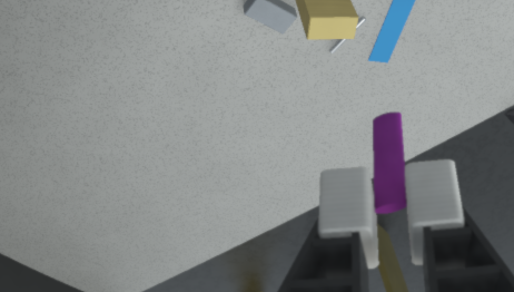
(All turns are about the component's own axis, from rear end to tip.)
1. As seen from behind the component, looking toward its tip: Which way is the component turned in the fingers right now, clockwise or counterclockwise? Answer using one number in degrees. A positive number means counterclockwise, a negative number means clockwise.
18
